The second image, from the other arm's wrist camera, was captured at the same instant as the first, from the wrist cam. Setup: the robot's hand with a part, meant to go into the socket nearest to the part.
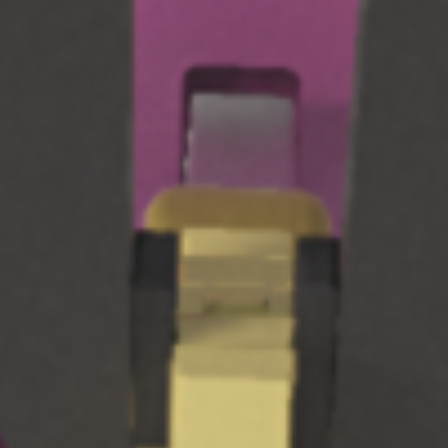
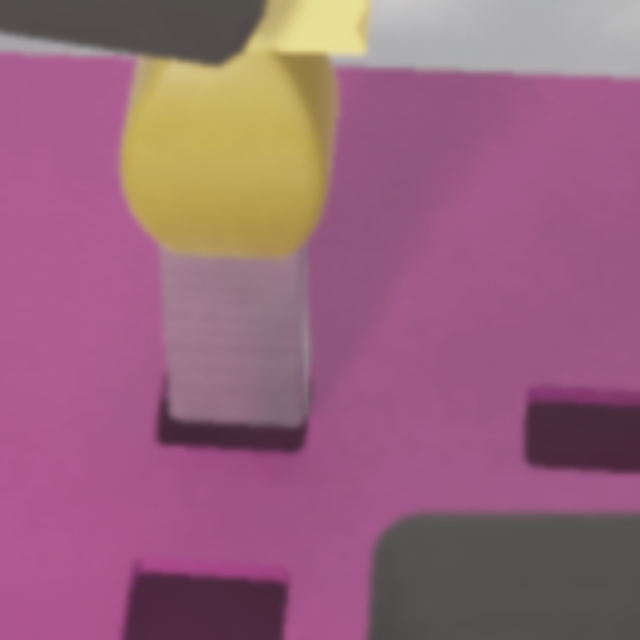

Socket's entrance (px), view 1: (240, 142)
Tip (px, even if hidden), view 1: (240, 161)
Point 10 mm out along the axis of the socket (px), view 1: (238, 195)
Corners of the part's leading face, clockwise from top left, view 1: (194, 95), (290, 99), (284, 225), (191, 222)
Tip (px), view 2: (241, 390)
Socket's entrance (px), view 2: (233, 408)
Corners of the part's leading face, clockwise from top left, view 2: (183, 354), (308, 361), (301, 426), (172, 419)
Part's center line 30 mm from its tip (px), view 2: (228, 80)
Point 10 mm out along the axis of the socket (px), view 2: (229, 313)
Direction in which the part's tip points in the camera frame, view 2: [0.06, 0.72, 0.69]
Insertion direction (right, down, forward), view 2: [0.06, 0.72, 0.69]
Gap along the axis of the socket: 1.9 mm
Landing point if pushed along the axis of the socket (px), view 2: (242, 408)
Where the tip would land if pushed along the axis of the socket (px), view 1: (240, 151)

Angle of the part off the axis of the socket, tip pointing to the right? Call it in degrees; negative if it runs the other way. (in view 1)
0

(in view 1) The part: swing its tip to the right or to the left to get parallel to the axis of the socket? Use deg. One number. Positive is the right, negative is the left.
0

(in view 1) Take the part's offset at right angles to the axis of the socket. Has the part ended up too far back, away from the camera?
Yes

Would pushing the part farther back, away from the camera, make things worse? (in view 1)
Yes
